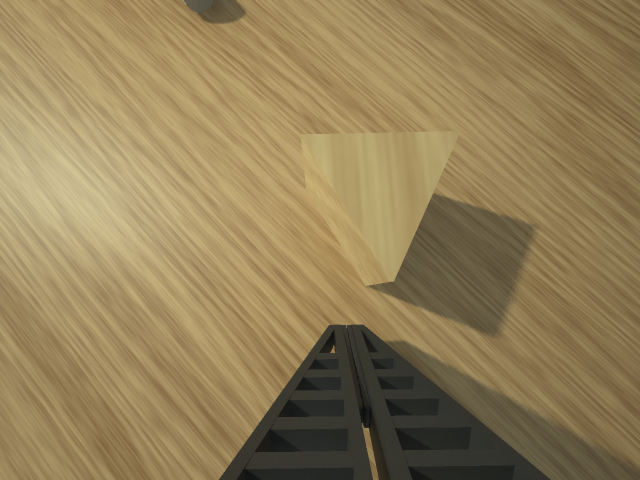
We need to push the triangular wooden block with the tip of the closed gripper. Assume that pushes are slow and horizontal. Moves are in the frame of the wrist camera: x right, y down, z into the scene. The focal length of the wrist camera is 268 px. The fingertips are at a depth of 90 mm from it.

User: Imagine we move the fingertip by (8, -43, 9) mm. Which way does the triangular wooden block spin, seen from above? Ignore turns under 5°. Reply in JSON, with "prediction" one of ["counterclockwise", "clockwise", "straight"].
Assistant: {"prediction": "counterclockwise"}

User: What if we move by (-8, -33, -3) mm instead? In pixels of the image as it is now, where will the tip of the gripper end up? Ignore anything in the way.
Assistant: (322, 235)

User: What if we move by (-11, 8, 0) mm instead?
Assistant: (313, 354)
